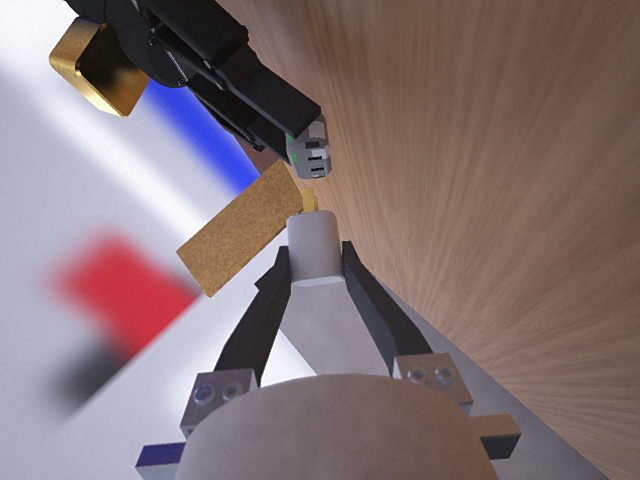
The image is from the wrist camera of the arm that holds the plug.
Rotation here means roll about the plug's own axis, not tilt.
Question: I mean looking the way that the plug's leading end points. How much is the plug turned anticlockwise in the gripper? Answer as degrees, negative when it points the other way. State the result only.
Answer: 9.8
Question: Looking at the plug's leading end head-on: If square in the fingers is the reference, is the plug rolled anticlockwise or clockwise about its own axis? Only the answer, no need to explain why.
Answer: Clockwise
